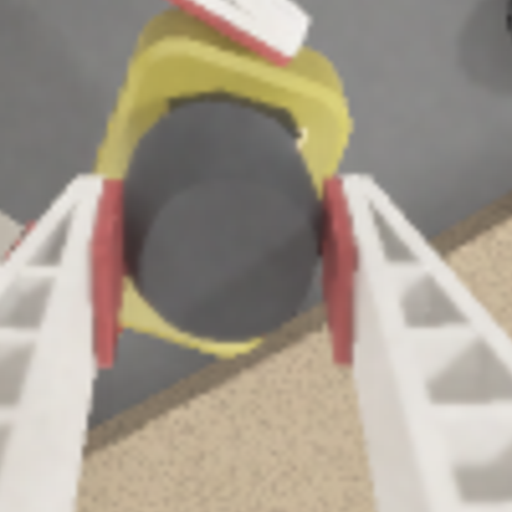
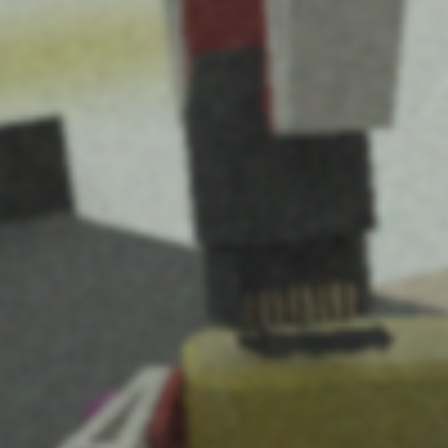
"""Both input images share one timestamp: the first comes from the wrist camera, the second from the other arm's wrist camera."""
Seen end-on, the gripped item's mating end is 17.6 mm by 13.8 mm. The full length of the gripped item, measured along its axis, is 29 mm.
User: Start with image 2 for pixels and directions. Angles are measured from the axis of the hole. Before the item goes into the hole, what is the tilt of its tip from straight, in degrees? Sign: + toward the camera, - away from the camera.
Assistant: +3°
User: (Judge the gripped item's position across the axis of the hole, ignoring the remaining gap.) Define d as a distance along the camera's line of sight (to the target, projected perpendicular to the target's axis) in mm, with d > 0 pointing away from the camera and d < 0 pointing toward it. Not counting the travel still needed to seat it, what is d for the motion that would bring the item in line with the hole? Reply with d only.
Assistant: 3
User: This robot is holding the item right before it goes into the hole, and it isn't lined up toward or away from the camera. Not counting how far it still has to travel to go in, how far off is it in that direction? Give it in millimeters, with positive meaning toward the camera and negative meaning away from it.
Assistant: +3 mm
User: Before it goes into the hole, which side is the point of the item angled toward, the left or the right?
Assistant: It's angled toward the right.
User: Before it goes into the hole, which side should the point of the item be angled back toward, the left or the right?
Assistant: It should be angled back toward the left.
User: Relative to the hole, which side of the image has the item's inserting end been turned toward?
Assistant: Right
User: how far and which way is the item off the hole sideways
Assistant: 3 mm left
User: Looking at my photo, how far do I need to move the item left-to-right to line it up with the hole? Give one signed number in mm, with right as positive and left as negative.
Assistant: +3 mm
